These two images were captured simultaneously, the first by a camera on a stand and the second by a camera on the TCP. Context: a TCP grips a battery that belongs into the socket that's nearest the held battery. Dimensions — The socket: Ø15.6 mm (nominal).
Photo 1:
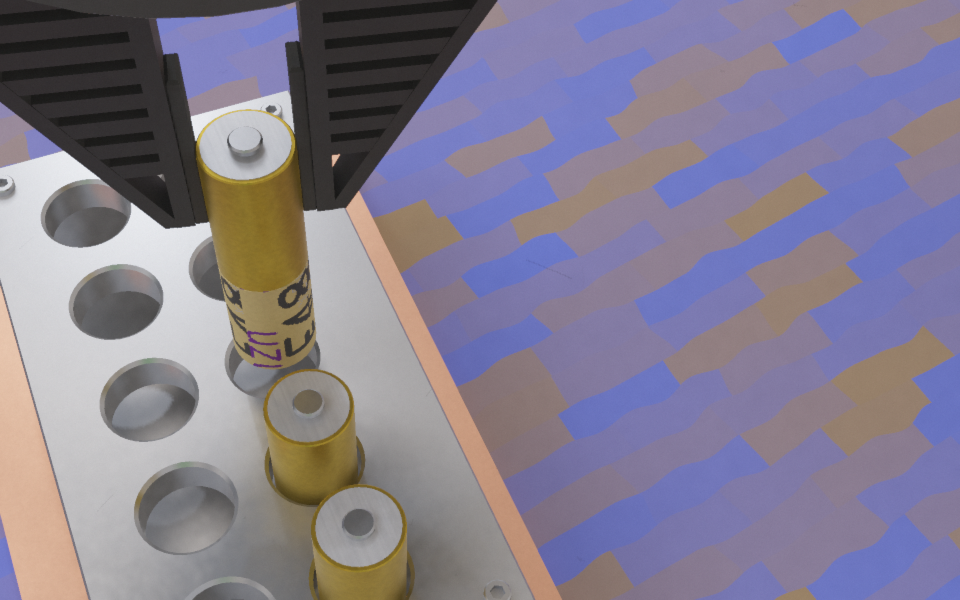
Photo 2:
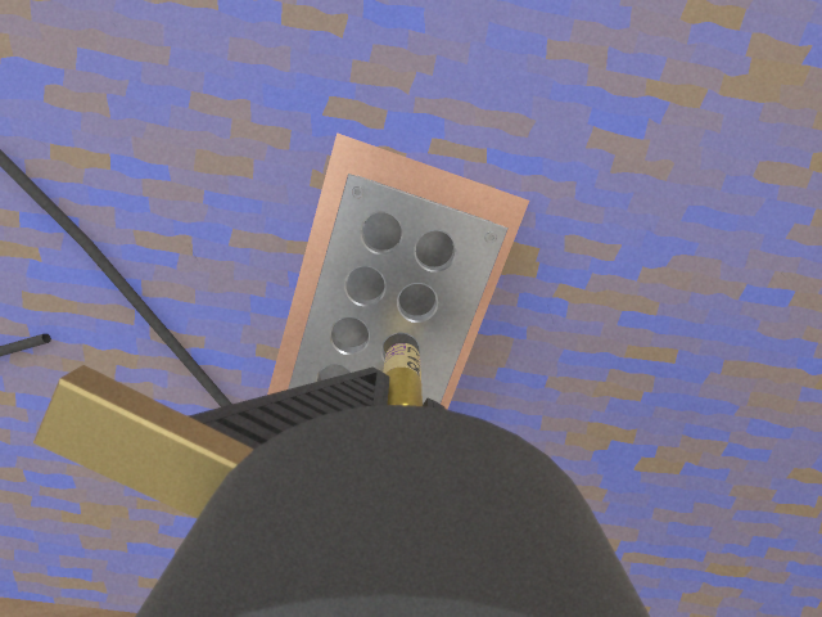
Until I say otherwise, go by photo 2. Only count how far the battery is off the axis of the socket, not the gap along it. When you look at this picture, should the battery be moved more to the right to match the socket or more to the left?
left
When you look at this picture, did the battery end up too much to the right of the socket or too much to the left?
right
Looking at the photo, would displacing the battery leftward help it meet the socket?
Yes
